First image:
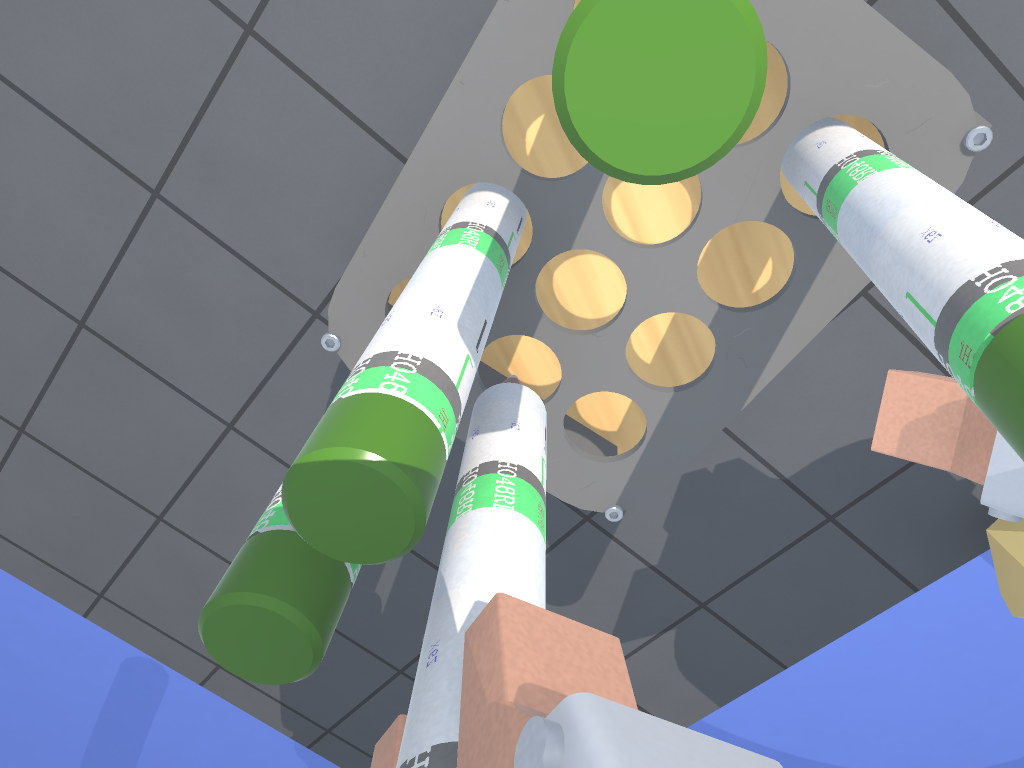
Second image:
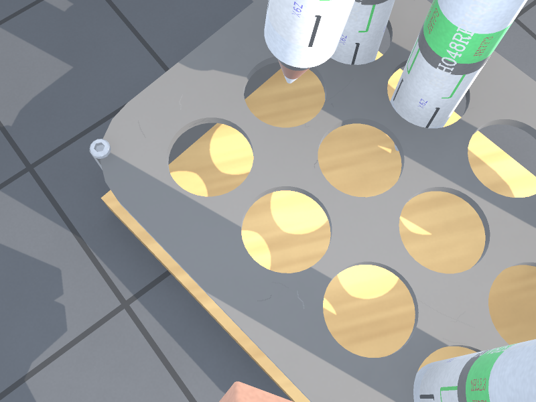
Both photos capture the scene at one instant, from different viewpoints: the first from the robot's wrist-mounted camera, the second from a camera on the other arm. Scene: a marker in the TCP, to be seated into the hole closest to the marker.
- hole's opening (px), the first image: x=518, y=373
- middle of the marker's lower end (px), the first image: x=513, y=377
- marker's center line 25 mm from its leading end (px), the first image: x=508, y=425
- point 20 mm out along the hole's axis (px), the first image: x=509, y=416
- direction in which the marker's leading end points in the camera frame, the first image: [0.05, -0.41, 0.91]
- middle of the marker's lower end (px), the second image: x=289, y=80
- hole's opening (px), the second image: x=284, y=90
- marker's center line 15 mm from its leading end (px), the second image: x=297, y=48
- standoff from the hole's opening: 4 mm
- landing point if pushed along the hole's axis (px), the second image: x=288, y=88
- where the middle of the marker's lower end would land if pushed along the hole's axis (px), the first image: x=515, y=370
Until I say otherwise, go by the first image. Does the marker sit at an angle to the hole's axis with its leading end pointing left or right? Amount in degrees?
left, 2.8°
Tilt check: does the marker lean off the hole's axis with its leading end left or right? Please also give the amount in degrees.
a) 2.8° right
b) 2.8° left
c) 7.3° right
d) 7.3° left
b
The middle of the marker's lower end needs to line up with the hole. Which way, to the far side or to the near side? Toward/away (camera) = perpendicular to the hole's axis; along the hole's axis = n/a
far side
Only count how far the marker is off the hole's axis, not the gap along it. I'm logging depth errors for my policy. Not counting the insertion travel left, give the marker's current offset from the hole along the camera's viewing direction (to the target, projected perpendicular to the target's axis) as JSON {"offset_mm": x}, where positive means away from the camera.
{"offset_mm": -1}
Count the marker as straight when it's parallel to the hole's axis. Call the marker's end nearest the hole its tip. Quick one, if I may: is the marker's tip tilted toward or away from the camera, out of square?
Away
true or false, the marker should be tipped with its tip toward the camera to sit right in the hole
true
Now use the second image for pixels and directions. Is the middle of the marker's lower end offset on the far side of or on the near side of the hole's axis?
far side
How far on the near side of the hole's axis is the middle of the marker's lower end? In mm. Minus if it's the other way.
-1
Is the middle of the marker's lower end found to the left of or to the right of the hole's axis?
right
